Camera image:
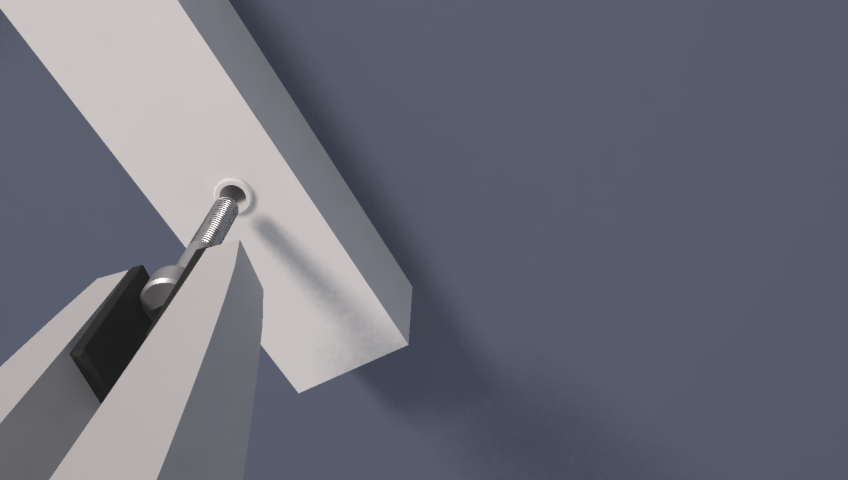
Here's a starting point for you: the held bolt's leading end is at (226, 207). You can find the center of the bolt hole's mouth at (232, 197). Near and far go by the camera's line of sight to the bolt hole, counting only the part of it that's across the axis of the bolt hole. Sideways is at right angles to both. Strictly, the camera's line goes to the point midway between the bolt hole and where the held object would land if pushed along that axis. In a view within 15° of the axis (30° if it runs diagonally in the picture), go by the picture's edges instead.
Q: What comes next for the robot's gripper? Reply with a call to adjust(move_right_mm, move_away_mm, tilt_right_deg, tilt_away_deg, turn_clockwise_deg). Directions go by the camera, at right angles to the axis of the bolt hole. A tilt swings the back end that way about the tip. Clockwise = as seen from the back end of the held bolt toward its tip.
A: adjust(0.0, 0.0, 0, 0, 0)
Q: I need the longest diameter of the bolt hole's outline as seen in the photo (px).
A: 27
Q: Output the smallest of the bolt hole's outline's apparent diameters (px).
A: 23
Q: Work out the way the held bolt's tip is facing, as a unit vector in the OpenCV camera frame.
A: [0.02, -0.46, 0.89]
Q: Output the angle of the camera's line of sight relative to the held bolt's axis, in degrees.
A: 29.1
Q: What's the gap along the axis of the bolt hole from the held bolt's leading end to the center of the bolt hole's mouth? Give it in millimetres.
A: 5.0 mm
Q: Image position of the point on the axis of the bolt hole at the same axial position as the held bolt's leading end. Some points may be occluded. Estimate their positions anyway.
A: (226, 207)
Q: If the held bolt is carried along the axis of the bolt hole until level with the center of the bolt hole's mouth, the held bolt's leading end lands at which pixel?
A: (232, 197)
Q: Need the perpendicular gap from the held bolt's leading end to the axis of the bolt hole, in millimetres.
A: 0.0
